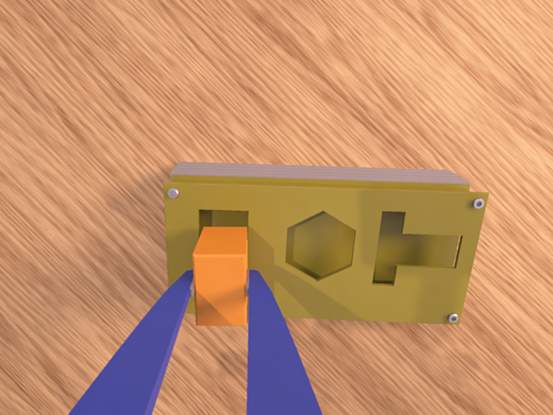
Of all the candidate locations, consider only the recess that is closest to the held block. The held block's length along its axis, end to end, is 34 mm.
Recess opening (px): (223, 243)
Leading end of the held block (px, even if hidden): (226, 256)
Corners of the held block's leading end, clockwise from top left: (205, 227), (245, 227), (245, 284), (207, 284)
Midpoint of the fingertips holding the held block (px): (222, 272)
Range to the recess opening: 18.0 cm
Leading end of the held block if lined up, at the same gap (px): (222, 247)
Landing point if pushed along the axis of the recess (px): (227, 252)
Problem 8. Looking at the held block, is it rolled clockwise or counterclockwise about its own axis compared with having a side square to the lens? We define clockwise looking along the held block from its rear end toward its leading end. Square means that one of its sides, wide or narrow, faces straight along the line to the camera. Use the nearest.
Counterclockwise
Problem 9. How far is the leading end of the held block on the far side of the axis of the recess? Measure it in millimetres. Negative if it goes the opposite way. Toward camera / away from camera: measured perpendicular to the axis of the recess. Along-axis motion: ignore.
4.8
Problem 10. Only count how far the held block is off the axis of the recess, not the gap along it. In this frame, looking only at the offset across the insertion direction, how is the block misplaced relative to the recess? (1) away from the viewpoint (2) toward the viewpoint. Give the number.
1
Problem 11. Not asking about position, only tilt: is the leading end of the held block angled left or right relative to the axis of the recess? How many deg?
Left, 1°
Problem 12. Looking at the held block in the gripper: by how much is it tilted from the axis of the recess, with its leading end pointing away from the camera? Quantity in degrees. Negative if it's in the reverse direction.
2
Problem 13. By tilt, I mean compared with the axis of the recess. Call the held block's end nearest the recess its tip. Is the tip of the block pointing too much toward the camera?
No
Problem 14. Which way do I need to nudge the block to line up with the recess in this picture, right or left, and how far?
Left, 3.3 mm
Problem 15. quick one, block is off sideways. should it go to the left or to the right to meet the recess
to the left
